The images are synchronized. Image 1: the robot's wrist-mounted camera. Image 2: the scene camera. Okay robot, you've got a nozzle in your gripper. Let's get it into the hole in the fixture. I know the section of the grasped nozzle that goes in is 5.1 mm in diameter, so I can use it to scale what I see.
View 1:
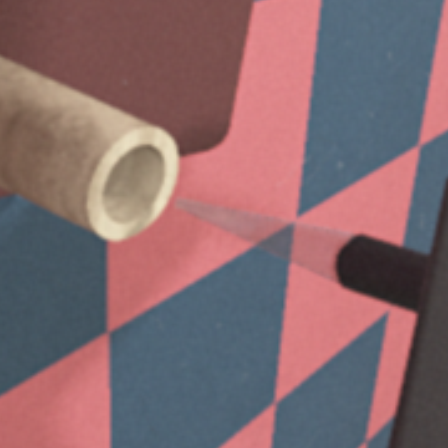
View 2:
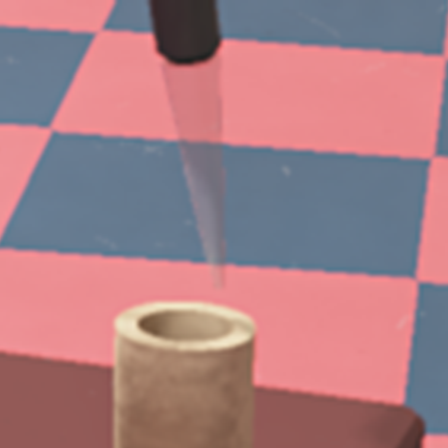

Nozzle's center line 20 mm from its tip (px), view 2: [190, 63]
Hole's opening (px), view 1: [135, 184]
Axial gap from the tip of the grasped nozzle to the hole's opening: 2.3 mm
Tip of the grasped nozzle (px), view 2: [219, 288]
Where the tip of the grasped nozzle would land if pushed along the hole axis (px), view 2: [219, 314]
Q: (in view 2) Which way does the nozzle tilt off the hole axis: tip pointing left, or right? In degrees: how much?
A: Right, 8 degrees
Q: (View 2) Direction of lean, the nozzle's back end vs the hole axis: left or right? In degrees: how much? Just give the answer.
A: Left, 8 degrees
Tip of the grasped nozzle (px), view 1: [178, 202]
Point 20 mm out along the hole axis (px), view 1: [304, 264]
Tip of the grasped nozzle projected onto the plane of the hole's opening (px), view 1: [160, 194]
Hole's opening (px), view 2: [185, 325]
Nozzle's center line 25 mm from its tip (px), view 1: [387, 272]
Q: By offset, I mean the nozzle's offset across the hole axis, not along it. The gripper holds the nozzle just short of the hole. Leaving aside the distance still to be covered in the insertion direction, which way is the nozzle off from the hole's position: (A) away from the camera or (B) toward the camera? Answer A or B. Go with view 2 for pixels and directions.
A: A
